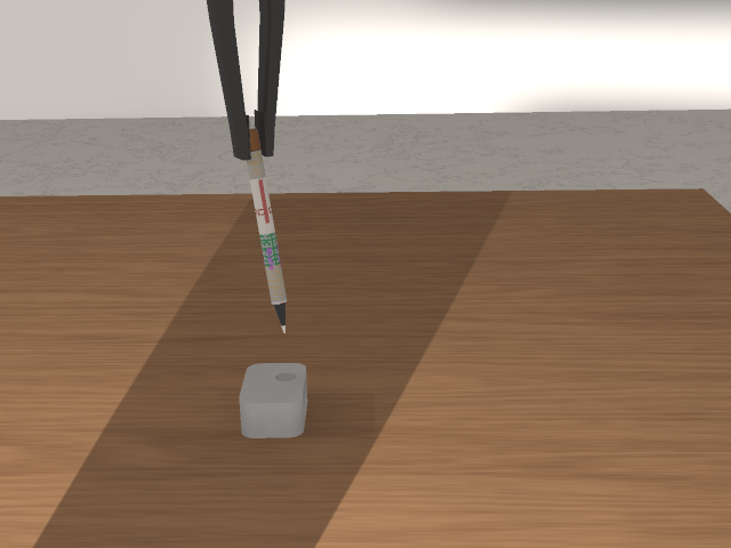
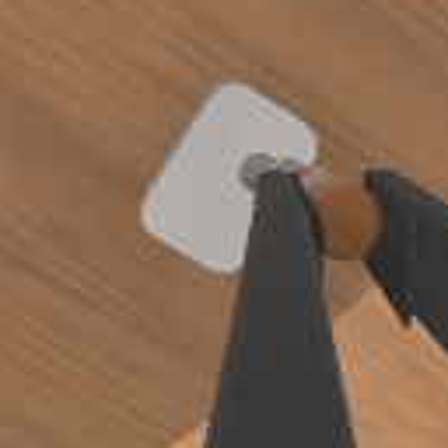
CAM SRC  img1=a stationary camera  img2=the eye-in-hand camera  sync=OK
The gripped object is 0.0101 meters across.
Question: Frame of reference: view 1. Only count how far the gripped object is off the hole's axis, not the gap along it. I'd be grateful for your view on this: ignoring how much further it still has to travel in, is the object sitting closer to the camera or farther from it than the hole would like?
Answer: farther
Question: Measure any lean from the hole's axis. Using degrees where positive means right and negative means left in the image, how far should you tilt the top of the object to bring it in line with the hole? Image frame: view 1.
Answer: 6°
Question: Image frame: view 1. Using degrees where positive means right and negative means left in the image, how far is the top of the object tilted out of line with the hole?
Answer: -6°
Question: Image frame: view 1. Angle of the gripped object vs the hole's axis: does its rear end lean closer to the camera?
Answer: No
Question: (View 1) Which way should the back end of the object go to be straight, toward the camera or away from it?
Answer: Toward the camera, by 6°.
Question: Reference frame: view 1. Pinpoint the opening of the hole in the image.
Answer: (285, 377)
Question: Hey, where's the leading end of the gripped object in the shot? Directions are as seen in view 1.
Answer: (284, 333)
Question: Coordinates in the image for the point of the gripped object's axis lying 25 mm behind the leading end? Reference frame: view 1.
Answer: (278, 296)
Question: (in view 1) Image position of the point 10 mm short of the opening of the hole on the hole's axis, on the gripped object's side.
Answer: (285, 363)
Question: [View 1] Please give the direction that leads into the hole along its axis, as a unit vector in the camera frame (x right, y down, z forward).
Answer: [0.02, 0.94, 0.34]
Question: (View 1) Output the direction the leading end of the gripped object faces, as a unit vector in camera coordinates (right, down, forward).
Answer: [0.14, 0.96, 0.25]
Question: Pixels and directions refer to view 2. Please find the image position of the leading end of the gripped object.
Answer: (282, 173)
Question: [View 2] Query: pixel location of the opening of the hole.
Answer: (260, 173)
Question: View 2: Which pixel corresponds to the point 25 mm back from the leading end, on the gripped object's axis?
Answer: (287, 177)
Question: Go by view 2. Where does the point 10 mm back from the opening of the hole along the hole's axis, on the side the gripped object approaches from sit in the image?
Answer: (263, 179)
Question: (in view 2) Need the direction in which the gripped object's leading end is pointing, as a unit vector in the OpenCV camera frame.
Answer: [0.01, 0.02, 1.00]
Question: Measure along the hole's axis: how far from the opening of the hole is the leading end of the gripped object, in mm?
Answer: 28.5 mm
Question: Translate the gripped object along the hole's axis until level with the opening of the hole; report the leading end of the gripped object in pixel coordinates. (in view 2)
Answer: (272, 156)
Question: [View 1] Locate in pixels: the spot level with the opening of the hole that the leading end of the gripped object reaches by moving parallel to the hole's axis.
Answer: (286, 372)
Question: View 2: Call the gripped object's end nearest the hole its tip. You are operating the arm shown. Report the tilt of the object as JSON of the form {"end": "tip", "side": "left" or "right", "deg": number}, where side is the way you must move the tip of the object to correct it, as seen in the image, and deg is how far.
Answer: {"end": "tip", "side": "left", "deg": 3}
